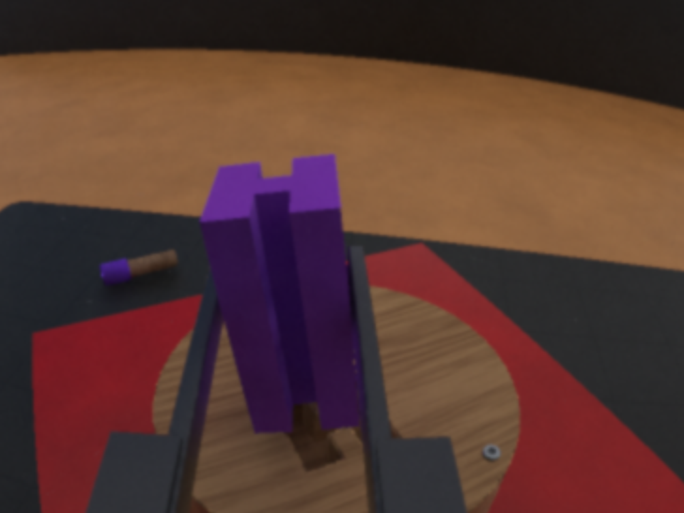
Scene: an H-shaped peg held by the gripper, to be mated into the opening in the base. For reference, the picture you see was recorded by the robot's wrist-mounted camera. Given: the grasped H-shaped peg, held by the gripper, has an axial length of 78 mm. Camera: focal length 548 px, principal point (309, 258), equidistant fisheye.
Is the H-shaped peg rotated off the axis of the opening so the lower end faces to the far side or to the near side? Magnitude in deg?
0.7 degrees to the far side
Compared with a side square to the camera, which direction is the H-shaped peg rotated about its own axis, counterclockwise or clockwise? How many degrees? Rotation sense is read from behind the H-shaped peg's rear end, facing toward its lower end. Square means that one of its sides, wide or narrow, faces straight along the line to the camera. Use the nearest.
6.9 degrees clockwise
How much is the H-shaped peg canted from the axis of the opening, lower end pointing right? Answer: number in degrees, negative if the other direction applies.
6.6
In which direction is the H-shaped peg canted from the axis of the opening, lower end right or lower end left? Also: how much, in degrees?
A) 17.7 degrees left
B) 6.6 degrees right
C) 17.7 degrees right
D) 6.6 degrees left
B
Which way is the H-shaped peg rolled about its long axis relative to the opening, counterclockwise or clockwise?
clockwise
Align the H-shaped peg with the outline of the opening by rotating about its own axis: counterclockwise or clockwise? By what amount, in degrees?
23.5 degrees counterclockwise
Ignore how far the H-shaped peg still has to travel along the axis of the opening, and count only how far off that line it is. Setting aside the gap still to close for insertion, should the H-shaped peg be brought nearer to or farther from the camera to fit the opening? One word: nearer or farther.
nearer
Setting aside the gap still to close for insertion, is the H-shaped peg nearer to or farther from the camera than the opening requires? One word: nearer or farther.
farther
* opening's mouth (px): (332, 418)
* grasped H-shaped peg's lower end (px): (306, 392)
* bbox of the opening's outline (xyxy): [273, 375, 393, 469]
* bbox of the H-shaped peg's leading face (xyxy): [256, 355, 358, 433]
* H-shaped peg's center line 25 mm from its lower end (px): (297, 338)
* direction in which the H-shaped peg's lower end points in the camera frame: [0.11, 0.84, 0.53]
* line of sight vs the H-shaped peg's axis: 43.8 degrees
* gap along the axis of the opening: 11.4 mm
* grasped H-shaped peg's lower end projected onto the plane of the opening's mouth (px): (306, 414)
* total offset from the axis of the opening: 9.5 mm
